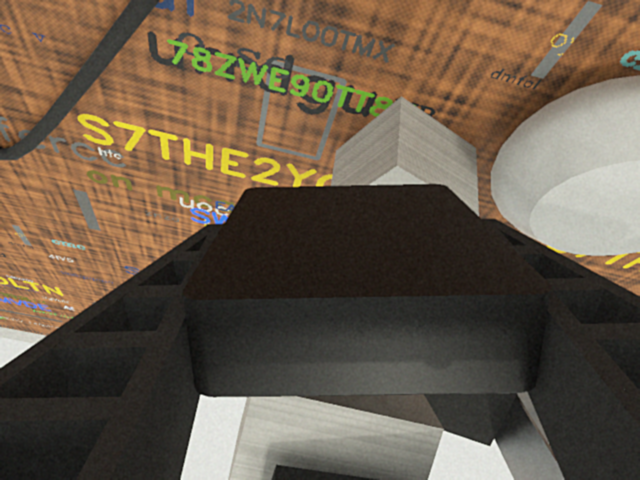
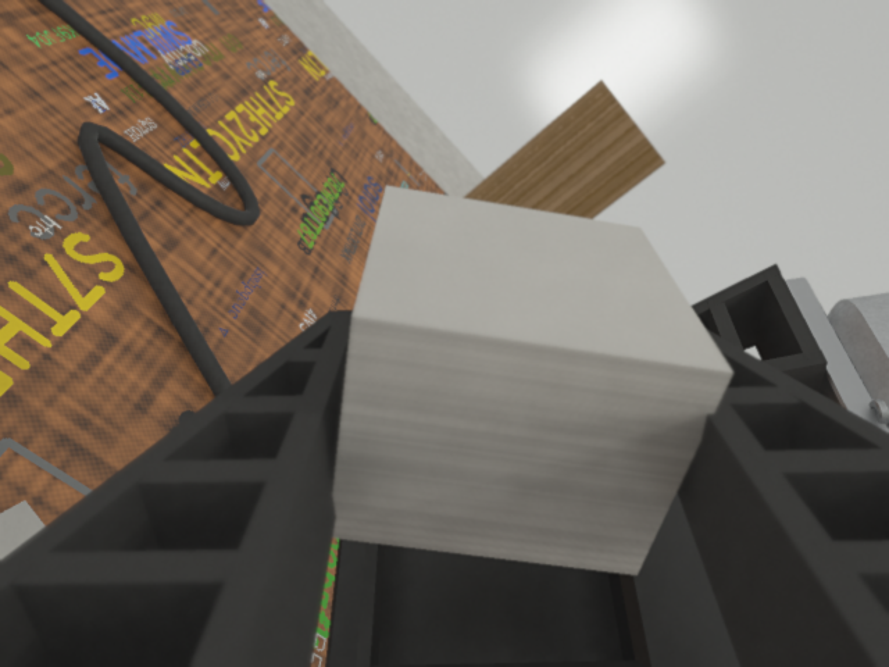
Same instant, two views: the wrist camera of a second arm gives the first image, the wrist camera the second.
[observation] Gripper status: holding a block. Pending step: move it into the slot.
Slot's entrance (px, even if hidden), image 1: (352, 288)
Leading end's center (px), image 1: (341, 368)
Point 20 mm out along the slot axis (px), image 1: (351, 359)
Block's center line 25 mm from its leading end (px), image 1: (317, 453)
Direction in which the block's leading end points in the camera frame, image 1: [0.25, -0.96, -0.13]
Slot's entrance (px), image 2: (494, 533)
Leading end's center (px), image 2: (479, 451)
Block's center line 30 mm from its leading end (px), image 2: (519, 293)
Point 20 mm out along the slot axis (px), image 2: (495, 478)
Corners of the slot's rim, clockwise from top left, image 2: (383, 437), (594, 430), (637, 656), (368, 662)
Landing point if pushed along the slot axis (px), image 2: (481, 520)
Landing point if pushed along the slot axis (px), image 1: (340, 284)
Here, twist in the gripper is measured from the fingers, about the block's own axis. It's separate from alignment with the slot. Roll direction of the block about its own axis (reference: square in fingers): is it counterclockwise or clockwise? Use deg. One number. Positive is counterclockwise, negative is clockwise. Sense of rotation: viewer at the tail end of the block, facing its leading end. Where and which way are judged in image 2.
0
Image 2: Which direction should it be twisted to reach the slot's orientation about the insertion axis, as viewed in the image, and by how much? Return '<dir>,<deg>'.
counterclockwise,2
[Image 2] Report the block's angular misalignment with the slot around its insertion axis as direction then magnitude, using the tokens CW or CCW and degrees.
CW 2
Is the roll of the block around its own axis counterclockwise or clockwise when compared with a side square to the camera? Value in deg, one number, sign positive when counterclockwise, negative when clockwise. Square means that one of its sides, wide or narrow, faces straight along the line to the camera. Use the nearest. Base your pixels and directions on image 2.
11
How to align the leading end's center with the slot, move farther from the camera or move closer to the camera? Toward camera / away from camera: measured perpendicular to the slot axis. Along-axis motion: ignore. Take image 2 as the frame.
Closer
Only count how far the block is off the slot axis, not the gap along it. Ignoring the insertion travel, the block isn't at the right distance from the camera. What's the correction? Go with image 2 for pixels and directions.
Bring it closer to the camera.
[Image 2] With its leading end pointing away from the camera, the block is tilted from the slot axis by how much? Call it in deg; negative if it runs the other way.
-17
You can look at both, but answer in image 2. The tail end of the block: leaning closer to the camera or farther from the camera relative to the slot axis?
Farther
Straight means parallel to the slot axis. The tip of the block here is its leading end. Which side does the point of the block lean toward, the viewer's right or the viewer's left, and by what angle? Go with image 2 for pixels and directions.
The viewer's left, 11°
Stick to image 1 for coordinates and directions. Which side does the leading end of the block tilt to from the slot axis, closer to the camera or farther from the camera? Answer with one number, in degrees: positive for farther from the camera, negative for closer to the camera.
13
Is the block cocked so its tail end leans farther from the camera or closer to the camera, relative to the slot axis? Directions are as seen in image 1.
Closer
